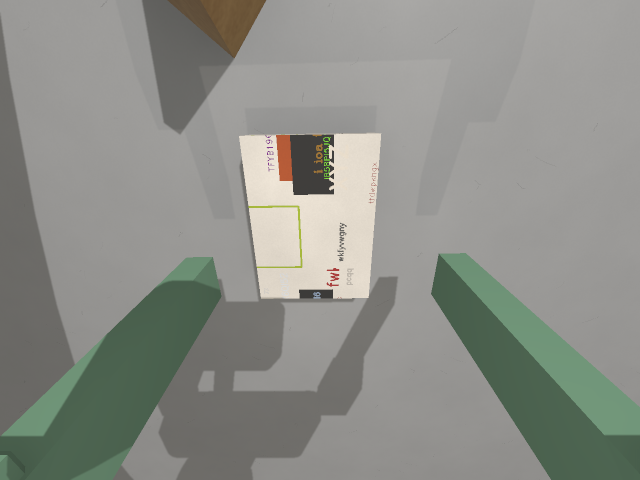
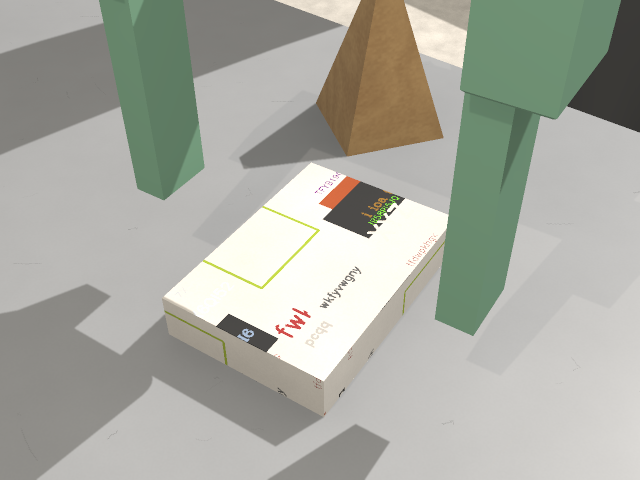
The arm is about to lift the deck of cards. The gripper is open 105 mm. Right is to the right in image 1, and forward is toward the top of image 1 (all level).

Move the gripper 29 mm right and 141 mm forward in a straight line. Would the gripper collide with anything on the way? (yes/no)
yes
